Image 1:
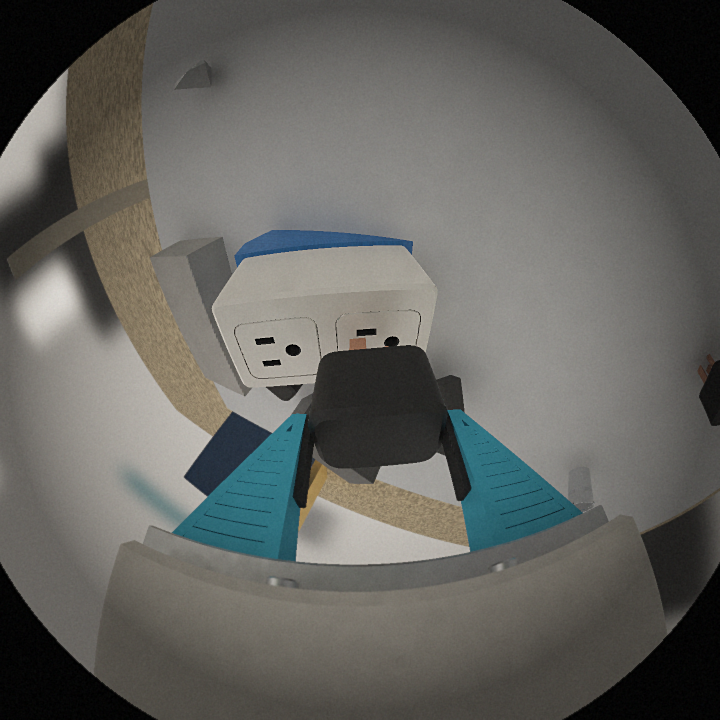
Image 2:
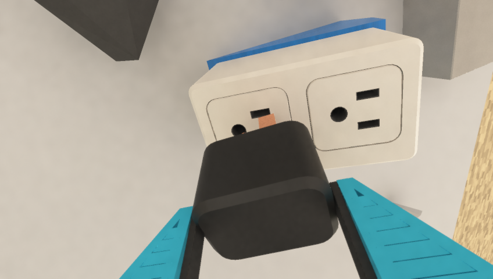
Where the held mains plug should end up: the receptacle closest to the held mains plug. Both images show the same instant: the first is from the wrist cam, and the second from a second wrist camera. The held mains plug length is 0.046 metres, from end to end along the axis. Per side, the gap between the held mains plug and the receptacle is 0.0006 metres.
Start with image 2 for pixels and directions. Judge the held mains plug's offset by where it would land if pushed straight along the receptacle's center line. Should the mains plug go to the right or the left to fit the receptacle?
It should go to the left.
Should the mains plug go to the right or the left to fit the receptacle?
It should go to the left.
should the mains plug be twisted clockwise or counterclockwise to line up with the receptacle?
clockwise
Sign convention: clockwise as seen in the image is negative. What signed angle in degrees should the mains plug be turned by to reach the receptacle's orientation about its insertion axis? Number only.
-4.8
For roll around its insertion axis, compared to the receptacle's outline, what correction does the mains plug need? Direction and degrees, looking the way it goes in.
Clockwise 4.8°
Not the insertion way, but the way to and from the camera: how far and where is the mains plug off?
1.3 mm too close to the camera
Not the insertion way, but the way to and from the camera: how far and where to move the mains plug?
1.3 mm farther from the camera
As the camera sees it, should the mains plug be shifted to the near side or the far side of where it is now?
the far side
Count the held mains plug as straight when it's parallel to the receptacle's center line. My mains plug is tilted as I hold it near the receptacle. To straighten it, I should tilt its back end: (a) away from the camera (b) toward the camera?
b
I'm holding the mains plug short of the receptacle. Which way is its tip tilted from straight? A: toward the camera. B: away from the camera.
A
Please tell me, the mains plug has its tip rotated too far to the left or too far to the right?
Too far to the left.
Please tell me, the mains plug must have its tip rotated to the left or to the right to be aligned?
To the right.
